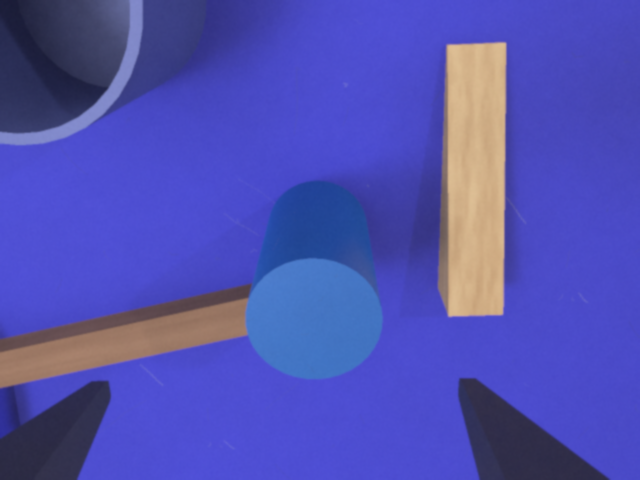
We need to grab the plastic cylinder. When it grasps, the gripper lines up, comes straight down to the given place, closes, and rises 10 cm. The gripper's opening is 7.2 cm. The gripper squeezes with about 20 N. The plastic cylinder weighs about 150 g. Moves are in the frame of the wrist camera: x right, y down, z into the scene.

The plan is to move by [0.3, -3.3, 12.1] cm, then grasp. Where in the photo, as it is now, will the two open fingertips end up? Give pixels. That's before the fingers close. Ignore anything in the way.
[220, 233] and [398, 231]

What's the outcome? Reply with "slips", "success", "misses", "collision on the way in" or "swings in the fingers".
success
